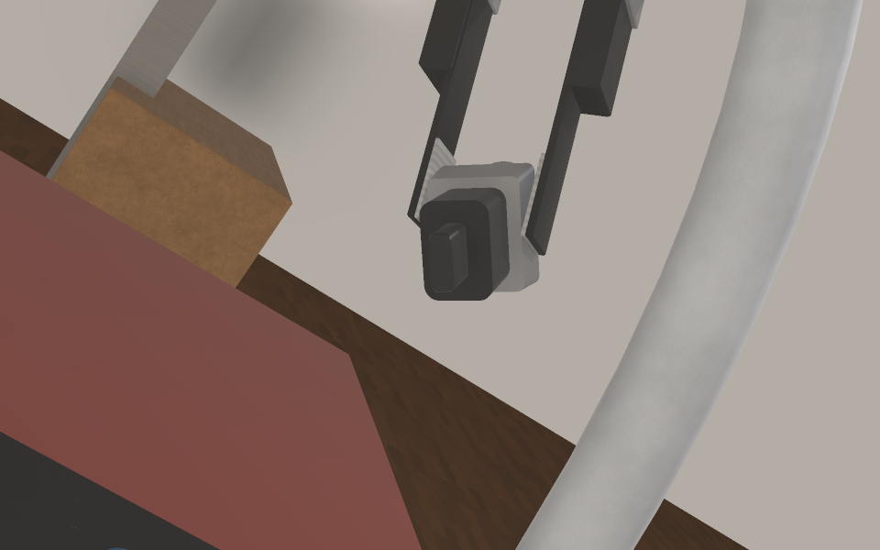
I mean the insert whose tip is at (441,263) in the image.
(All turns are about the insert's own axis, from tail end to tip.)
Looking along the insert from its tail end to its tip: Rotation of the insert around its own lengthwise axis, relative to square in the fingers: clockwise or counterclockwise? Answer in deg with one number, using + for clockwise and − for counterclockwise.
9
